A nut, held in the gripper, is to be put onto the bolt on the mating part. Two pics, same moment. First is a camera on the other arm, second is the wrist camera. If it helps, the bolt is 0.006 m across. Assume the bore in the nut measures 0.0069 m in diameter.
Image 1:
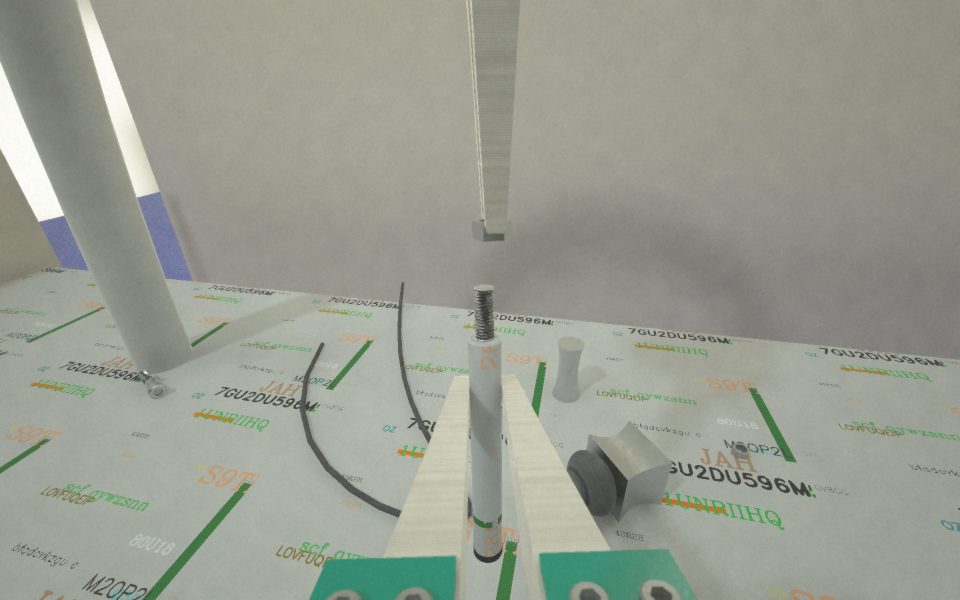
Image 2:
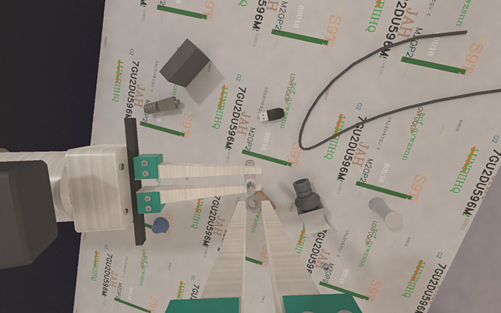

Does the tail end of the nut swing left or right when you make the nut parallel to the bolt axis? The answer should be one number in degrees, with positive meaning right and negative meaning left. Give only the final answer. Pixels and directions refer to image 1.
0

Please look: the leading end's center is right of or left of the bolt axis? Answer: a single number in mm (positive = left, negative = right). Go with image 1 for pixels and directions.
-2.5

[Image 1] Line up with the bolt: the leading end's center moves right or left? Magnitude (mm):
2.5 mm left
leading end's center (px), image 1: (492, 238)
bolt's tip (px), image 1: (484, 287)
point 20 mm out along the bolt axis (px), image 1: (482, 216)
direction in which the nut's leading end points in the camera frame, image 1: [0.02, 0.95, 0.31]
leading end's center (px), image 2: (253, 202)
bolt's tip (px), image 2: (250, 191)
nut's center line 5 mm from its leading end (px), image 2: (253, 205)
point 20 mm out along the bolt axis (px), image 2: (251, 202)
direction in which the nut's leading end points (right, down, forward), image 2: [-0.01, -0.16, 0.99]
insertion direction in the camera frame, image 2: [-0.01, -0.16, 0.99]
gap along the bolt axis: 13.5 mm
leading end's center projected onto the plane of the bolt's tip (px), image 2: (253, 195)
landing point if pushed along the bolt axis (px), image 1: (492, 285)

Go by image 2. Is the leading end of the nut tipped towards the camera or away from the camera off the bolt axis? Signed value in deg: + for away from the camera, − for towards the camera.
0
